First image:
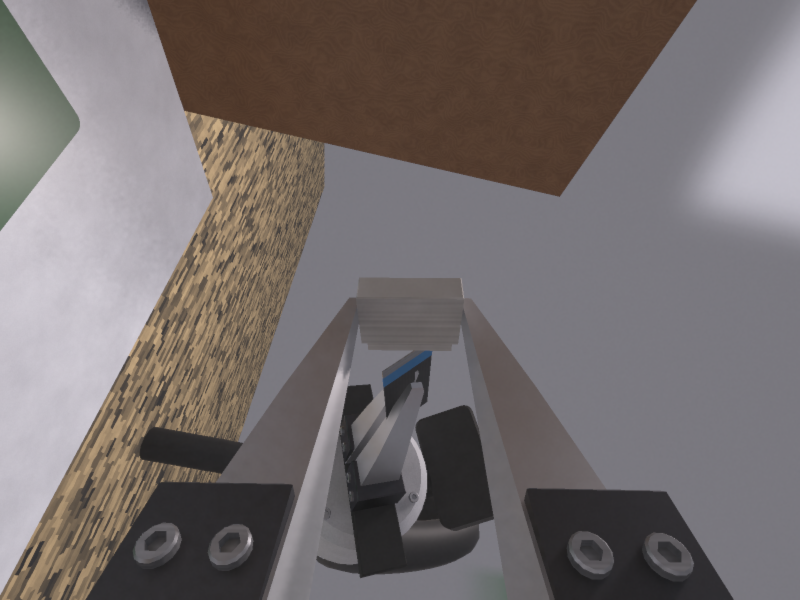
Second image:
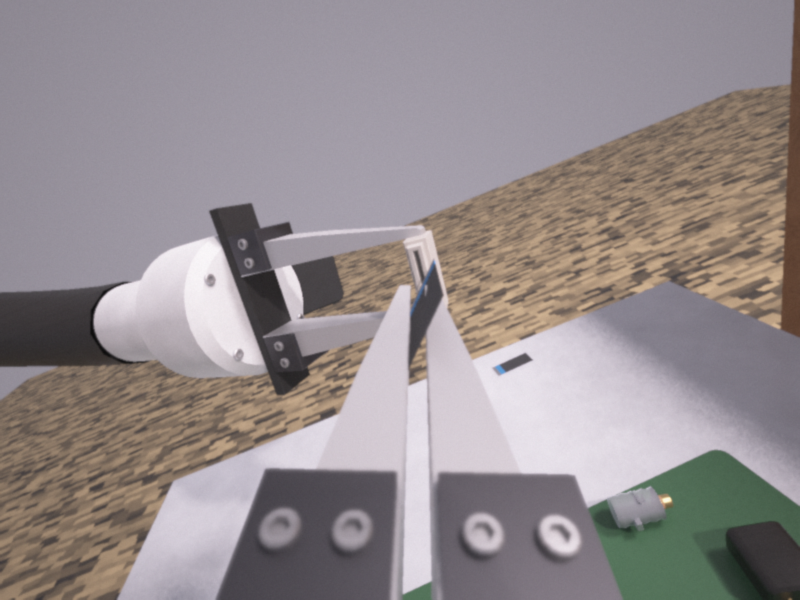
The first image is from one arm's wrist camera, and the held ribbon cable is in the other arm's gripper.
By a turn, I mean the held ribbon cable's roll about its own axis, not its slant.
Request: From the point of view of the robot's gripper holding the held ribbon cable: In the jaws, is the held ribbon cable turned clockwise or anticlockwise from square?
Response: Clockwise

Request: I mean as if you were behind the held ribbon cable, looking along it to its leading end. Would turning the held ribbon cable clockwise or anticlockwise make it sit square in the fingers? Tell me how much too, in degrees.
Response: Anticlockwise, 24°

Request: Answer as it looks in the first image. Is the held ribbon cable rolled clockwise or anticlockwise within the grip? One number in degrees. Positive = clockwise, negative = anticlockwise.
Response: -24

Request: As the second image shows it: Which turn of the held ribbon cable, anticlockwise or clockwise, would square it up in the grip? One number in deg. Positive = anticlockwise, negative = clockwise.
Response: 24
